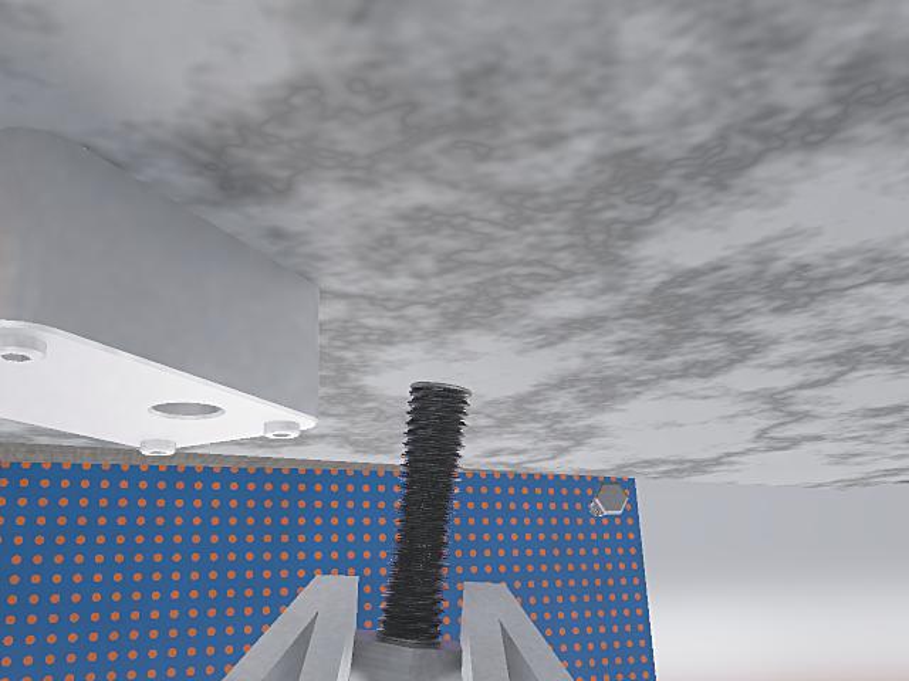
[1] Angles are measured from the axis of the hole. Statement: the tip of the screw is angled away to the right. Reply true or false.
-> true
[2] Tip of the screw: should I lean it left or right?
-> Left.
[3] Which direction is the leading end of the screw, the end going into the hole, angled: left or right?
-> right
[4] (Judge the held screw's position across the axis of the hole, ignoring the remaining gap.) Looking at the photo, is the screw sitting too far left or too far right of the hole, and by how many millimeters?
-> Too far right, 33 mm
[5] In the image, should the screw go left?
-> Yes
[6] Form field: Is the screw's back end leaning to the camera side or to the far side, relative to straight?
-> The back end leans 7° to the far side.
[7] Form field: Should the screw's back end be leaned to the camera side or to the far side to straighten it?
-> The back end should be leaned 7° to the camera side.
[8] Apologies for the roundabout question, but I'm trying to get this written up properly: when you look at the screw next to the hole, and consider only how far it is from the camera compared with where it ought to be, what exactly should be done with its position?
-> Move it farther from the camera
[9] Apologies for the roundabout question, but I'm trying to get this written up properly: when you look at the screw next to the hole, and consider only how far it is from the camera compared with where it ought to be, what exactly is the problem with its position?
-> It's too close to the camera
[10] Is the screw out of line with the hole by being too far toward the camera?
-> Yes
